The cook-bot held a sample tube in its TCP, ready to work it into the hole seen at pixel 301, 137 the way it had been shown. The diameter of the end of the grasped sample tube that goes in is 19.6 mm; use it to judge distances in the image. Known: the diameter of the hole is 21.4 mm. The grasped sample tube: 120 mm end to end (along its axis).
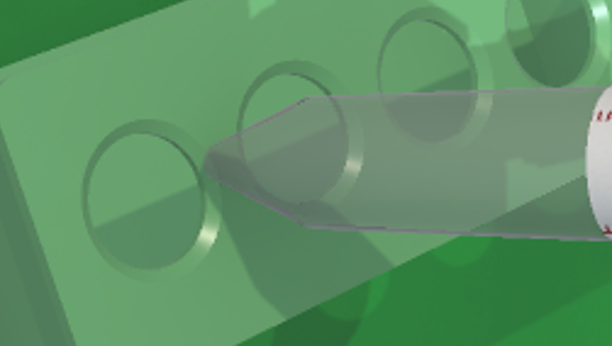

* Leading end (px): (212, 162)
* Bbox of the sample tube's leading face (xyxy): [203, 146, 221, 177]
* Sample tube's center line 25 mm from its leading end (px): (360, 162)
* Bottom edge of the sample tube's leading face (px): (213, 177)
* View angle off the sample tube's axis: 55.7°
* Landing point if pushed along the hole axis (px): (208, 162)
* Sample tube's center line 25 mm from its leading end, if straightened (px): (318, 149)

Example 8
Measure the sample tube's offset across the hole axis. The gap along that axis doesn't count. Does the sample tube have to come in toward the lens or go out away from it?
out

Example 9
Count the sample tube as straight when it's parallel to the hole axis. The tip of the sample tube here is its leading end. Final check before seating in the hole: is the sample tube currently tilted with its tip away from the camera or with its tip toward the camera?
It is tilted with its tip 19.8° toward the camera.

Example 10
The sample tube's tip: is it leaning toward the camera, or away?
toward

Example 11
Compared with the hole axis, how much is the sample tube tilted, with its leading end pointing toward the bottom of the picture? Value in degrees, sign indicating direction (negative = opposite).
-6.2

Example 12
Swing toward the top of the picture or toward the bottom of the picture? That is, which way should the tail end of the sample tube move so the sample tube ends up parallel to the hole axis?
Up
